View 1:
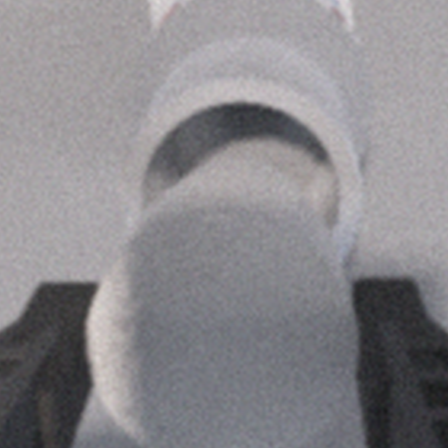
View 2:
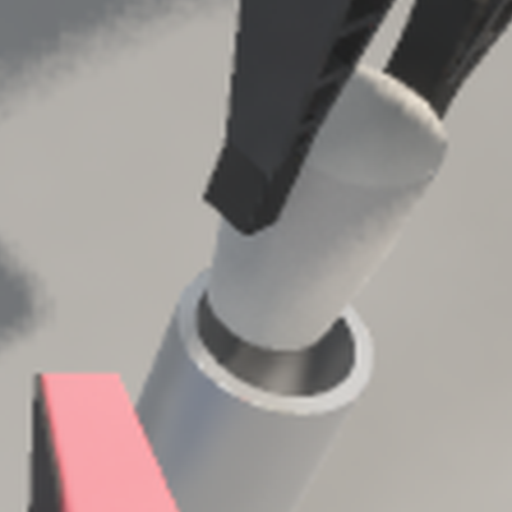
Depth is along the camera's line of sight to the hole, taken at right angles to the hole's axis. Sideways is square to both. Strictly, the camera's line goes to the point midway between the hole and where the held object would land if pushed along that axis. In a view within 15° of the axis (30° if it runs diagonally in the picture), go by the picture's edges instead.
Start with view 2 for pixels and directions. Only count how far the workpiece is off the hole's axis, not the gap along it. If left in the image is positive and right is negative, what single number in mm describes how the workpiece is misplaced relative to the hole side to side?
+3.4 mm

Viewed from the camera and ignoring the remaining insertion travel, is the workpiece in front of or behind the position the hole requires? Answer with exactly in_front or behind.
behind

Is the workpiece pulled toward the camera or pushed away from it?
pushed

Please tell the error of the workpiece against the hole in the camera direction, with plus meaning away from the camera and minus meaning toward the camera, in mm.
+2.1 mm
